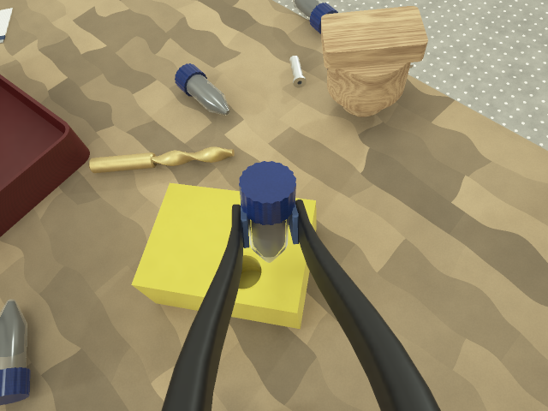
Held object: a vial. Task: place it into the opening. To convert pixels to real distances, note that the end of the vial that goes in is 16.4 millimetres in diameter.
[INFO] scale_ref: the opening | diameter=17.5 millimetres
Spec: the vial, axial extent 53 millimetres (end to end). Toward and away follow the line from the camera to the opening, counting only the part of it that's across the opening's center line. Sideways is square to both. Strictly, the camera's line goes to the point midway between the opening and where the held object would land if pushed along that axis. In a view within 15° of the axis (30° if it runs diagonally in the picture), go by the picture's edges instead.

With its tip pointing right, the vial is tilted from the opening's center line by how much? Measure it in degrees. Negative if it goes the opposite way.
-9

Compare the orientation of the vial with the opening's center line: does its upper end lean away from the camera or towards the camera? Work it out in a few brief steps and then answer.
Tip at (269, 258)
50 mm back along its center line: (267, 186)
If it were straight, that would be at (253, 206)
The difference has a component of 14.9 px away from the camera
At about 2.41 px/mm, that's 14.9 / 2.41 = 6.2 mm
Its upper end leans asin(6.2 / 50) = 7° that way, so its tip points towards the camera
Answer: Away

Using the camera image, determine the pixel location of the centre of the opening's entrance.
(243, 270)

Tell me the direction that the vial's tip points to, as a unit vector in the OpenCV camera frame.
[0.00, 0.63, 0.78]

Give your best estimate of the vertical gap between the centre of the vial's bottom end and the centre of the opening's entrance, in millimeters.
13.4 mm

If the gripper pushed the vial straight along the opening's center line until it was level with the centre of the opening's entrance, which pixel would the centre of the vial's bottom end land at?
(272, 269)
